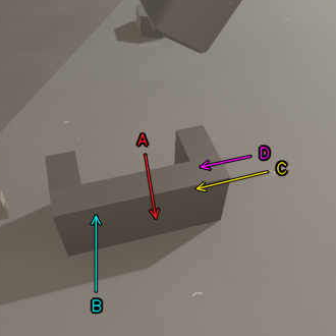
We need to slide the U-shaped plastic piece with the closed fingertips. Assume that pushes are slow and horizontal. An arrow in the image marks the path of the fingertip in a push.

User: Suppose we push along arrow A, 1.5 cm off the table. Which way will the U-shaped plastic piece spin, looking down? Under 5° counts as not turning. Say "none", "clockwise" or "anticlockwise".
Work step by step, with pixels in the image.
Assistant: The push goes from (145, 154) to (155, 217).
In the image, it goes mostly down.
The center of mass is at (138, 196).
The push's line passes right of the center of mass.
Pushing down, right of the center of mass, turns it clockwise.
Answer: clockwise
